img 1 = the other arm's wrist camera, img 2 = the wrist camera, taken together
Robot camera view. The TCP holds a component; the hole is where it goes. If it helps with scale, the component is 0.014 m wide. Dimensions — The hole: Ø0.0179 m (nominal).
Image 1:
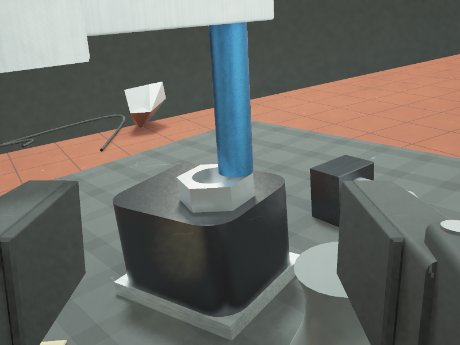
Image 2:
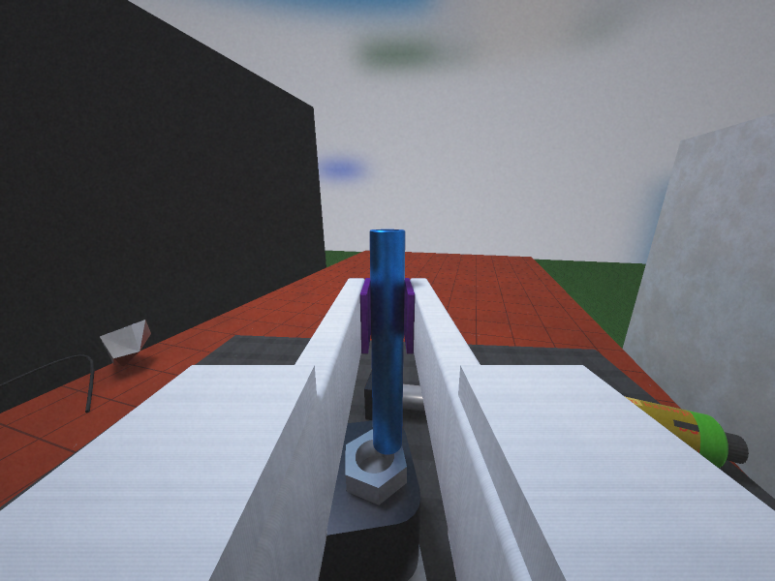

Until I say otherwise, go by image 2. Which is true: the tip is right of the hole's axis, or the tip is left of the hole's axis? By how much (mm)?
6.1 mm right
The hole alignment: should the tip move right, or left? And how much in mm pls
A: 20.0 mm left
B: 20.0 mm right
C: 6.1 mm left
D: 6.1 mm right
C
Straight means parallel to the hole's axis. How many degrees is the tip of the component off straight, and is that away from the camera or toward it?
3°, toward the camera
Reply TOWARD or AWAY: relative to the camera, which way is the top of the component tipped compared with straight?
AWAY
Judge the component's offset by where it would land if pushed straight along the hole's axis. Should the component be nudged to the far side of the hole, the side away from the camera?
No
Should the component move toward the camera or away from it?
toward
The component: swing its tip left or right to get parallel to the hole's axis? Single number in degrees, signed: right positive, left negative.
1
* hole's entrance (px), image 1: (214, 175)
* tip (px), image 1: (235, 171)
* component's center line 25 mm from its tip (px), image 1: (232, 109)
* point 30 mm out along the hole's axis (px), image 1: (205, 100)
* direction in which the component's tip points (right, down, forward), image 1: [0.06, 0.95, 0.32]
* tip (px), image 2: (387, 442)
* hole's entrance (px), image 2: (374, 455)
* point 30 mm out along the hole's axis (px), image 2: (373, 401)
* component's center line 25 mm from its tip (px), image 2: (387, 397)
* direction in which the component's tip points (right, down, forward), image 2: [0.00, 0.97, 0.26]
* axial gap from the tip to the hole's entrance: 0.5 mm
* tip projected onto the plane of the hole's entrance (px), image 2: (387, 443)
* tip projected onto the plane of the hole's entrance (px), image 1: (235, 172)
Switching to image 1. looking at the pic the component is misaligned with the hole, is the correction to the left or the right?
to the left
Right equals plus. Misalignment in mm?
8.7 mm
